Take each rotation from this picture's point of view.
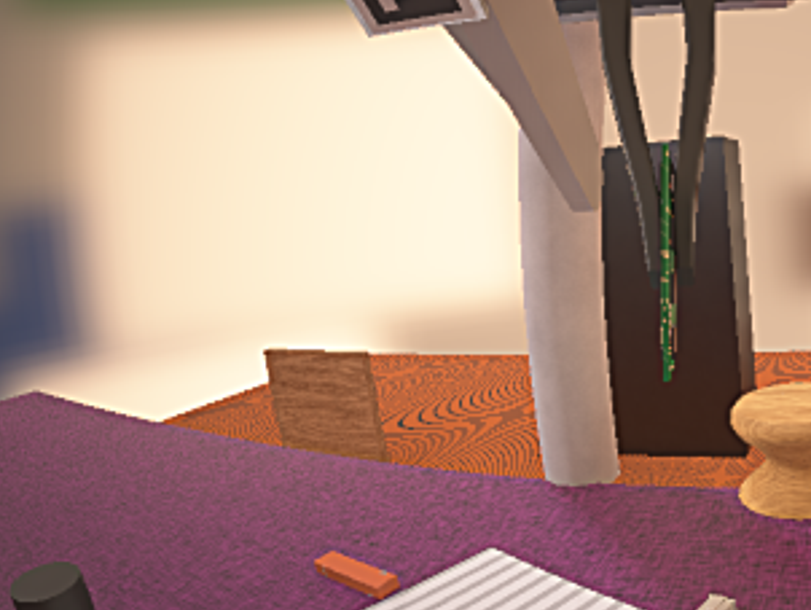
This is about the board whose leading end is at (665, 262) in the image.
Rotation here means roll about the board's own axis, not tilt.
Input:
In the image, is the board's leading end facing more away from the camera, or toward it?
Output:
toward
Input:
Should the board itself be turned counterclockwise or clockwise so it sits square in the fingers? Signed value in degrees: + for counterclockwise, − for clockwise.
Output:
+4
